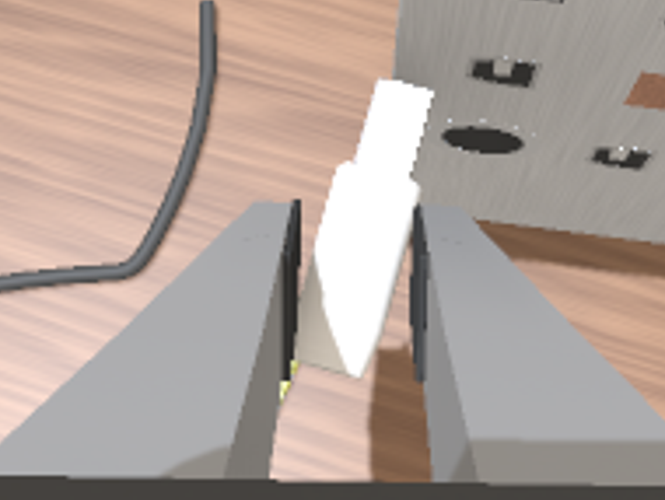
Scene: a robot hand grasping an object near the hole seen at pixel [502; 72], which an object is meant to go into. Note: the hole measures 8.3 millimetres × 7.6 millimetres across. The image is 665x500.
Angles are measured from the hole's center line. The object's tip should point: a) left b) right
a
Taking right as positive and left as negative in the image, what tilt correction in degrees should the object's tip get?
-8°
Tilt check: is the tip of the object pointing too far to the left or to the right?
right
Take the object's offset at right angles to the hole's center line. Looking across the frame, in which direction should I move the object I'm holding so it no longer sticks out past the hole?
To the right.
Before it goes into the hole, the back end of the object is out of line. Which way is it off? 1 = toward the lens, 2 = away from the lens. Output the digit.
2
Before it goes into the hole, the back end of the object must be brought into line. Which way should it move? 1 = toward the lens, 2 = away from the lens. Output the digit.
1
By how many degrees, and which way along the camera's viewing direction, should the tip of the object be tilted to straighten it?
5° away from the camera
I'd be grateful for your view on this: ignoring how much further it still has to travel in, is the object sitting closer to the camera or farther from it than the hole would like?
farther
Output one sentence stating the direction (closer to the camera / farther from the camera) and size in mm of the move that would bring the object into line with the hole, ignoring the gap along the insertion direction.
Move it 6.1 mm closer to the camera.
